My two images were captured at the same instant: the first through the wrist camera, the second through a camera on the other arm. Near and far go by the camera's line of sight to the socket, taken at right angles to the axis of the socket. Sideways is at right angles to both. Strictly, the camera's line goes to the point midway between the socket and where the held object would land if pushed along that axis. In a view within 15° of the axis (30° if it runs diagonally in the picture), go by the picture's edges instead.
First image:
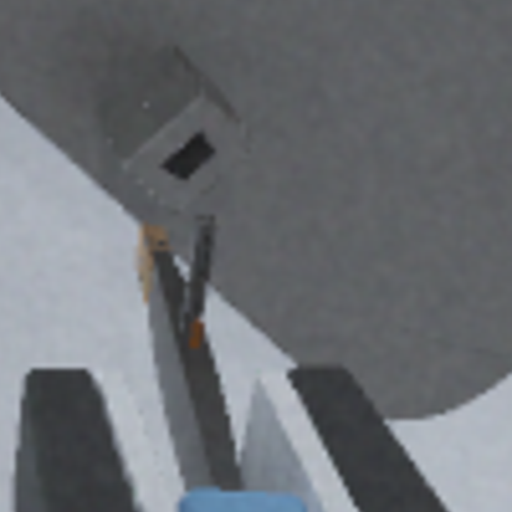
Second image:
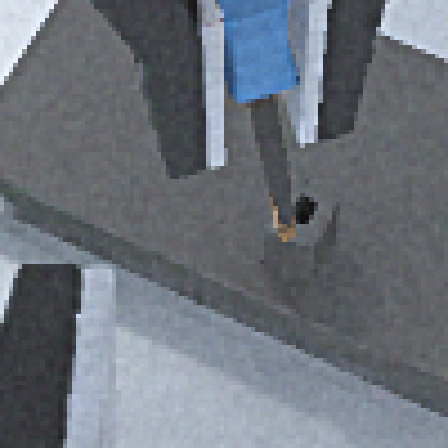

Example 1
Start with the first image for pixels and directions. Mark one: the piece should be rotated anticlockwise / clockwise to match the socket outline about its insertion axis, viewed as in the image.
clockwise
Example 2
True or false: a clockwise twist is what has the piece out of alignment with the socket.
False
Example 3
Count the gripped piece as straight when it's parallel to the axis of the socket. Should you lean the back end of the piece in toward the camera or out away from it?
away
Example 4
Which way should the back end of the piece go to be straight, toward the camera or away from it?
Away from the camera, by 4°.
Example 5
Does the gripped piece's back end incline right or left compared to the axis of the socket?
left
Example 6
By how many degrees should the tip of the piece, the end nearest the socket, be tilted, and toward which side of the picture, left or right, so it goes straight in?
5° to the left
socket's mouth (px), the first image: (190, 157)
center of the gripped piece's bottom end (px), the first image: (149, 242)
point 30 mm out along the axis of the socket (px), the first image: (294, 337)
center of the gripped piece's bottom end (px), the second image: (285, 229)
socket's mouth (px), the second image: (303, 210)
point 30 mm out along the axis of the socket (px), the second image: (314, 99)
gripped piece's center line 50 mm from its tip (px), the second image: (250, 26)
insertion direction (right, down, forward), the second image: [0.00, 0.49, 0.87]
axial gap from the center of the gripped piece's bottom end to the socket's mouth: 6 mm
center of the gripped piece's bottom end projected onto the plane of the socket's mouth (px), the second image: (283, 249)
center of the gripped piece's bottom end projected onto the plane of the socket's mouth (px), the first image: (133, 208)
